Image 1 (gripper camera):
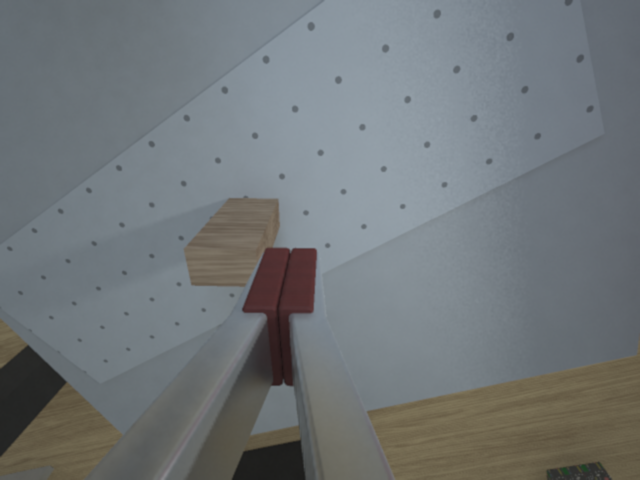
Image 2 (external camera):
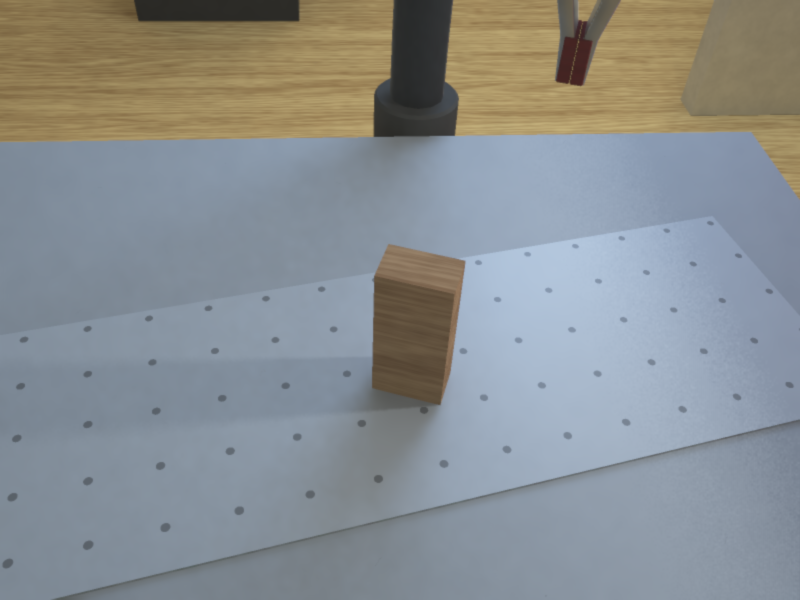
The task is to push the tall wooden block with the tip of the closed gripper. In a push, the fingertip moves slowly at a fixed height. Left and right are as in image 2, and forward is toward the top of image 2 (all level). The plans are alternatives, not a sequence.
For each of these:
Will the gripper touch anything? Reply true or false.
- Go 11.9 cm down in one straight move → false
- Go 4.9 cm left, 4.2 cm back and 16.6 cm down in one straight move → true
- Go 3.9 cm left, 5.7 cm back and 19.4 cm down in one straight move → true
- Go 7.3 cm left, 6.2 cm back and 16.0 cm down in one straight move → true
